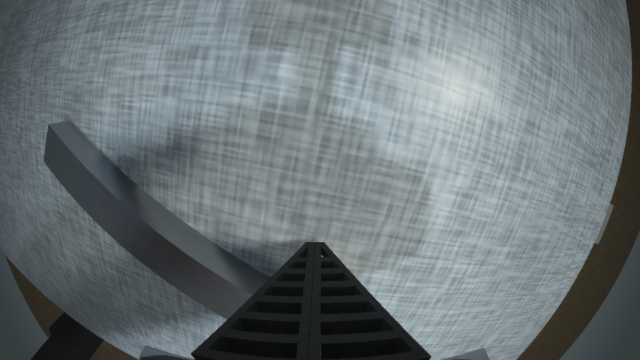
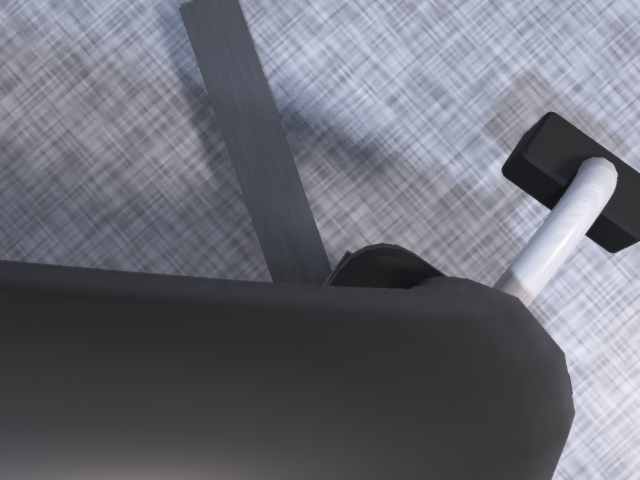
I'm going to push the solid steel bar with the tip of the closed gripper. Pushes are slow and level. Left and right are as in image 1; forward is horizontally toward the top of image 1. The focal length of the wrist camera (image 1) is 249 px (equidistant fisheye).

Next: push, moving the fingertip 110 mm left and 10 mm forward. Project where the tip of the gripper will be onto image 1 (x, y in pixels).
(136, 218)

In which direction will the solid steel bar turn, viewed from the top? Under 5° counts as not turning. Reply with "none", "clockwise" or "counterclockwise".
none
